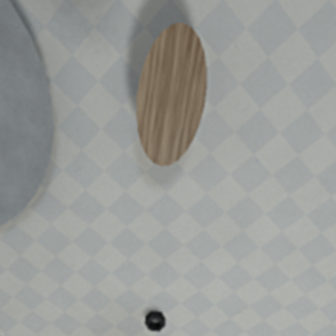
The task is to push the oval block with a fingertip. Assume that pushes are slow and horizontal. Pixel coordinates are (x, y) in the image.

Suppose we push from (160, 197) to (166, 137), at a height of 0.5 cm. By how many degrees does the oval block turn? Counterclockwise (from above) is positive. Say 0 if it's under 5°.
0

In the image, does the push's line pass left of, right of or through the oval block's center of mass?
Through it

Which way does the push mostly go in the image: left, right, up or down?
up
